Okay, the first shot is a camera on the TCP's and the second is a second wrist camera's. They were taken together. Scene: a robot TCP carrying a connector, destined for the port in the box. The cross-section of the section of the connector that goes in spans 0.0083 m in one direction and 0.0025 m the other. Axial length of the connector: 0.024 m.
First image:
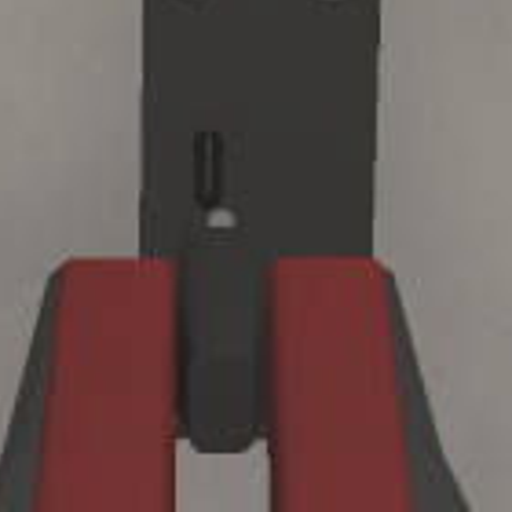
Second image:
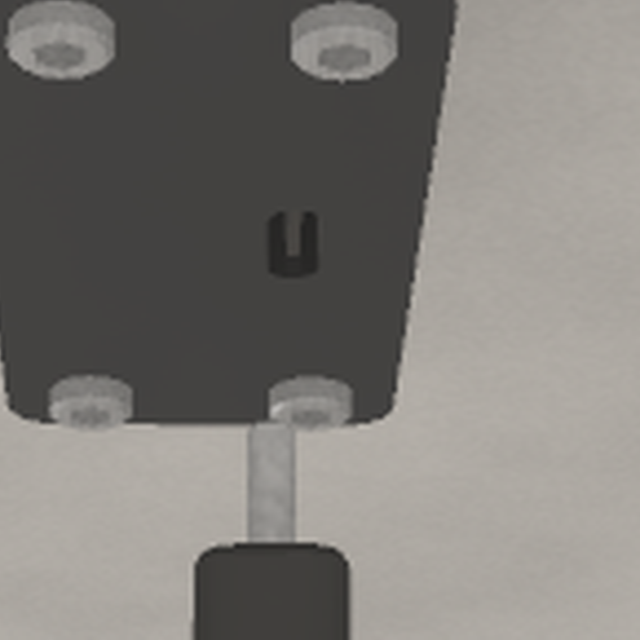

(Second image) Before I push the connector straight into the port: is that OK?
Not yet. Shift the connector 1.3 mm right and 2.1 mm away from the camera. Then guide it straight in.
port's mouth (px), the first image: [208, 169]
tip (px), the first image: [221, 249]
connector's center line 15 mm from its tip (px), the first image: [221, 337]
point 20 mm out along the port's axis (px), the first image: [206, 269]
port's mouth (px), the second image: [294, 245]
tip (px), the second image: [271, 447]
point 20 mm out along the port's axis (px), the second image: [297, 604]
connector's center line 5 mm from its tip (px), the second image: [271, 542]
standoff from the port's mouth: 12.5 mm
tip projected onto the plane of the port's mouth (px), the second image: [270, 229]
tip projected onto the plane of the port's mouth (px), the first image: [220, 188]
